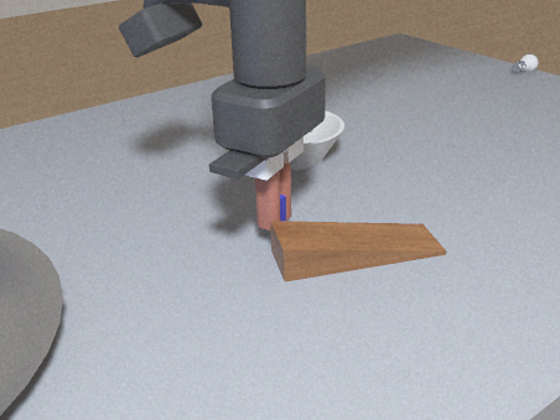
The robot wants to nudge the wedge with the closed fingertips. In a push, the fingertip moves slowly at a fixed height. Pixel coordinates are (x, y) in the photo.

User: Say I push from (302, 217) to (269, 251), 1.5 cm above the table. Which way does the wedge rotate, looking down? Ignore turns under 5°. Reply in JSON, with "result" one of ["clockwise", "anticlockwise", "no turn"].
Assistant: {"result": "anticlockwise"}
